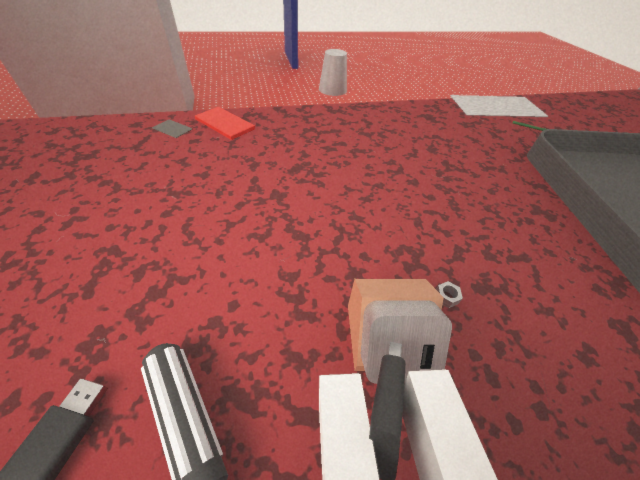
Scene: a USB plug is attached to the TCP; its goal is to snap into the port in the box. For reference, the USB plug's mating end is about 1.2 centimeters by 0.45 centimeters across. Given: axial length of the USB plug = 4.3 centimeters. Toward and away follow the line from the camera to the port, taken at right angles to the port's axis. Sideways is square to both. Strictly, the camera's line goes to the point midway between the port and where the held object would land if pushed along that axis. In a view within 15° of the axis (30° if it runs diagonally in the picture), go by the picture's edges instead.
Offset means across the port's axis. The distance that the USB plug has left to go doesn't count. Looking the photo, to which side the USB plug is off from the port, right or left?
Left
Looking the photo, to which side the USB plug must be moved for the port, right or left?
Right
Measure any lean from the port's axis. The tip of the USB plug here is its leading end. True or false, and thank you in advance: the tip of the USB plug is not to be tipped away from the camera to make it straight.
True
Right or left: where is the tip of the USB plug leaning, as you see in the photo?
right
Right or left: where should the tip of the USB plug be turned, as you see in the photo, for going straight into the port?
left
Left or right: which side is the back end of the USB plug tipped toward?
Left
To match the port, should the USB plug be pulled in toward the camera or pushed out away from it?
Pushed out
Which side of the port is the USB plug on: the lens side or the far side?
the lens side
